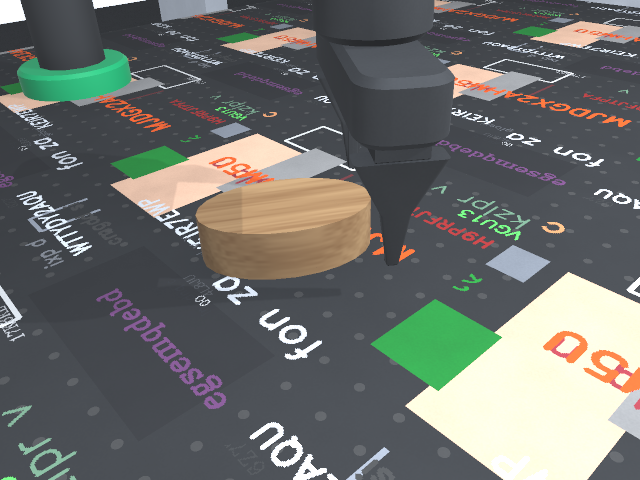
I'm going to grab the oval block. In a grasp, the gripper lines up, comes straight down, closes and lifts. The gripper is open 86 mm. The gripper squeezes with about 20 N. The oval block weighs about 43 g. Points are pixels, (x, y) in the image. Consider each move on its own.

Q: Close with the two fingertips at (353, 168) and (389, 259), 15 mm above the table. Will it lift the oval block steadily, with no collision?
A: No.

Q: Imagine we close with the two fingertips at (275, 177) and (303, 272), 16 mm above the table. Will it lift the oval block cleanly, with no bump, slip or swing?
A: Yes.

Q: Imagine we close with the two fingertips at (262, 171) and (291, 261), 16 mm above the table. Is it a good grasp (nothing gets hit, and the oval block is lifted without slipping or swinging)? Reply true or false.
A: true
